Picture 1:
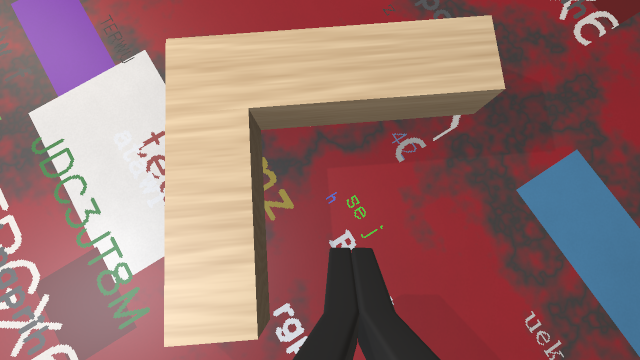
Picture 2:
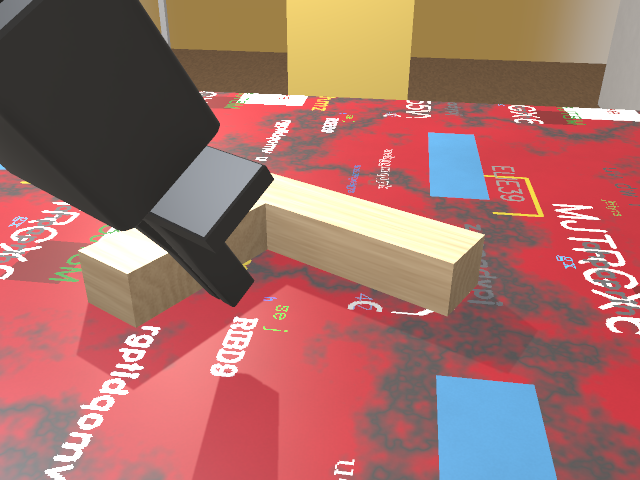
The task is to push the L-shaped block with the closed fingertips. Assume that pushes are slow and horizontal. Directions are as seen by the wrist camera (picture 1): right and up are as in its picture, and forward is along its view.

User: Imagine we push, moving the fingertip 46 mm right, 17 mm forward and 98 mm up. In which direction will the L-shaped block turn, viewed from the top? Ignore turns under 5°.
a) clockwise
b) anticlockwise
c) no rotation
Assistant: b

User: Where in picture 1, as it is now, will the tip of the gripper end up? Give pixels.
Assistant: (464, 1)

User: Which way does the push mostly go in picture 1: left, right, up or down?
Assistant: up
